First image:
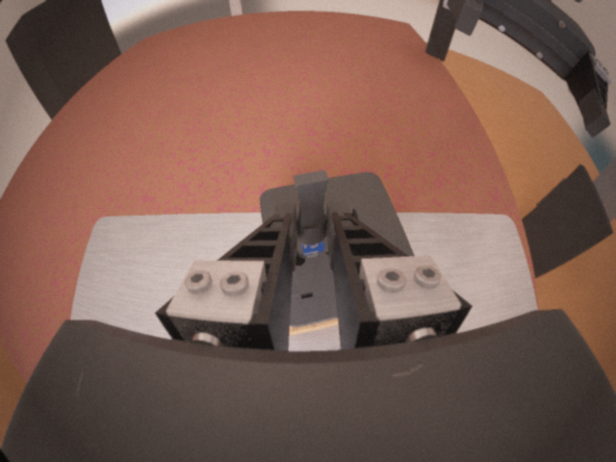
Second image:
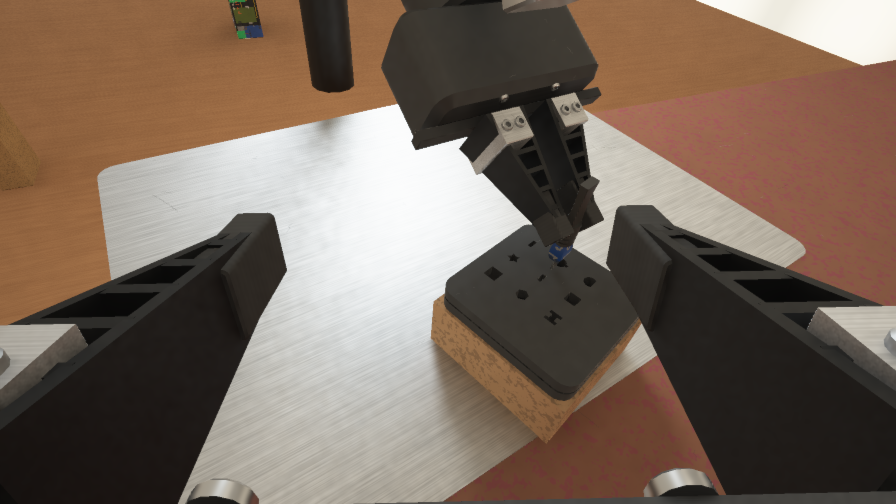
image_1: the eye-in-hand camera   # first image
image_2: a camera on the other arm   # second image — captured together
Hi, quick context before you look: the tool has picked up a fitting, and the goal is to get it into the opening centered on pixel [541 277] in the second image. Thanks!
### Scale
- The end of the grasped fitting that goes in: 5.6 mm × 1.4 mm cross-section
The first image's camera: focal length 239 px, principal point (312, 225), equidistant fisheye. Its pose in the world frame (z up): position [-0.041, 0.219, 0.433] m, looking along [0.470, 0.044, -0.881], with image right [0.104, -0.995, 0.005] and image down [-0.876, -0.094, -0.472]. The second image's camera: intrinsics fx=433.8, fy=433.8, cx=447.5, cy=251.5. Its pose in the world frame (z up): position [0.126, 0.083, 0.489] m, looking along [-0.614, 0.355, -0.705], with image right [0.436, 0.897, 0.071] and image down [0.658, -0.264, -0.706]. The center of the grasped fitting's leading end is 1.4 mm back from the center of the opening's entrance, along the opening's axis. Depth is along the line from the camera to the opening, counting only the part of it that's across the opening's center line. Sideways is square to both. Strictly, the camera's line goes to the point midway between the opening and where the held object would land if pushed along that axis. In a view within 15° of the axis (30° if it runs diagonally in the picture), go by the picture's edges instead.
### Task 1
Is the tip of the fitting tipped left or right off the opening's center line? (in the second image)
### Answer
left

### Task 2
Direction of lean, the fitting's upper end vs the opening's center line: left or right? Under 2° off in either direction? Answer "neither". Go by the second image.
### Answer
right

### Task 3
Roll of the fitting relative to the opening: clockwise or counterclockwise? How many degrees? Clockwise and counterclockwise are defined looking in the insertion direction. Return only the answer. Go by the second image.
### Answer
0°

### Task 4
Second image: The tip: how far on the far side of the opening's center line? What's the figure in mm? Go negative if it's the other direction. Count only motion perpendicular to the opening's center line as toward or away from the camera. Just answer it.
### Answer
9.8

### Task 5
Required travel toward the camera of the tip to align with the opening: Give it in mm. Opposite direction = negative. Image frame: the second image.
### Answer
9.8
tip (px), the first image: (312, 255)
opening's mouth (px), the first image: (331, 252)
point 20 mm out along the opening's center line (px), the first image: (334, 236)
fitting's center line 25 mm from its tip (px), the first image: (312, 232)
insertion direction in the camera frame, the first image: [-0.01, 0.47, 0.88]
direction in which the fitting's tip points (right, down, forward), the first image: [0.01, 0.52, 0.85]
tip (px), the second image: (553, 266)
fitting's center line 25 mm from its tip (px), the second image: (566, 236)
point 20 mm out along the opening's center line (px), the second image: (550, 252)
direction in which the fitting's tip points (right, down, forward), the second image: [-0.11, 0.68, 0.73]
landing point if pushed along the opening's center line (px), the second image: (552, 268)
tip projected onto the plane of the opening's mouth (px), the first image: (312, 256)
